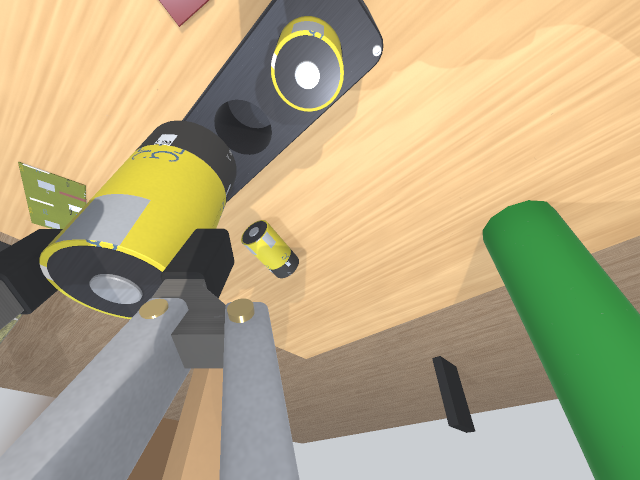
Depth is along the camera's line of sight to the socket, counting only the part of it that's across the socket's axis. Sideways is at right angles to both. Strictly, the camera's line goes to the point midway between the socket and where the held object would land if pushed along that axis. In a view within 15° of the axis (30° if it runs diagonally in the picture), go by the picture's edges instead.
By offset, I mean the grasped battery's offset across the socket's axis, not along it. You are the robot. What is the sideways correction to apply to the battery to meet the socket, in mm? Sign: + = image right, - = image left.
+13.6 mm
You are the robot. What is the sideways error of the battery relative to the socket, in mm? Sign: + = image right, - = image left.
-13.6 mm
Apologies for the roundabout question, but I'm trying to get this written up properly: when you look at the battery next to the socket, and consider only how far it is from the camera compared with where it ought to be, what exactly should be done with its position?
Move it farther from the camera
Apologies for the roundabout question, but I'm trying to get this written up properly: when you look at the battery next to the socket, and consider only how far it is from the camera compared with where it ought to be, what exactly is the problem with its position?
It's too close to the camera
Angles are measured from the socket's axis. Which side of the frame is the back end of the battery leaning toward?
Left
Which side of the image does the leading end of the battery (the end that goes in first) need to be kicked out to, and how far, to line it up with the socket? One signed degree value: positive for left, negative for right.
1.6°
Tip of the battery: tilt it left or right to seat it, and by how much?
Left by 1.6°
